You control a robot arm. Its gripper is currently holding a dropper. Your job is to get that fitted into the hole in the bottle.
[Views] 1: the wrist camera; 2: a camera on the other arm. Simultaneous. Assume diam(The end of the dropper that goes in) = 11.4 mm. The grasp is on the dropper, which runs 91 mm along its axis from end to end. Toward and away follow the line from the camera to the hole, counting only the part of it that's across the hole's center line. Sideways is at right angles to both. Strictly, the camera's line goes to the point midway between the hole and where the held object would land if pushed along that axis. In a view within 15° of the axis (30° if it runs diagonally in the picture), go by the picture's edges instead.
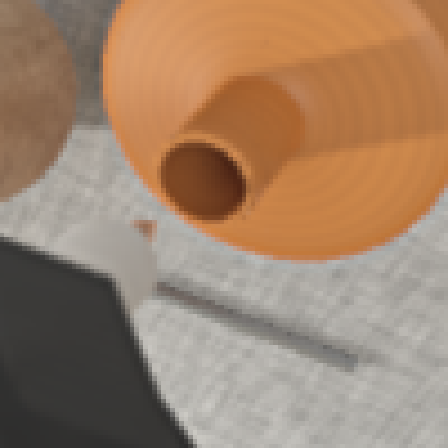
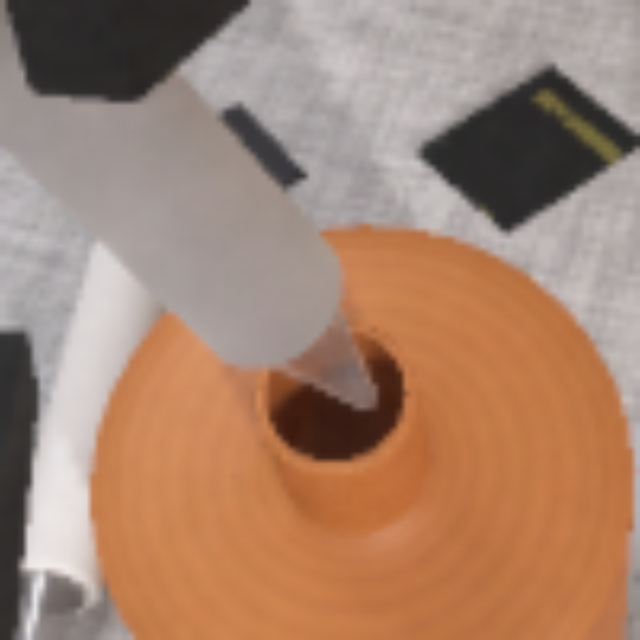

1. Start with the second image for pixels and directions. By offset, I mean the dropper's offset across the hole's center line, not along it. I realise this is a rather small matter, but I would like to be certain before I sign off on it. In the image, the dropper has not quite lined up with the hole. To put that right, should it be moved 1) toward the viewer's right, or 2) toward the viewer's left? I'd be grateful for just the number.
2

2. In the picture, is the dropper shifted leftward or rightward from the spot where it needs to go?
It's shifted rightward.

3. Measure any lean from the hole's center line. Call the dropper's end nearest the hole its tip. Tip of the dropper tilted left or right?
Right

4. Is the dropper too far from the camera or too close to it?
Too close to the camera, by 5.3 mm.

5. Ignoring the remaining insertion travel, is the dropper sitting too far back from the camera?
No.

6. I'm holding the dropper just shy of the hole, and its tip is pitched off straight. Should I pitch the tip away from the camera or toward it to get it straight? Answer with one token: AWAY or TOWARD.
AWAY
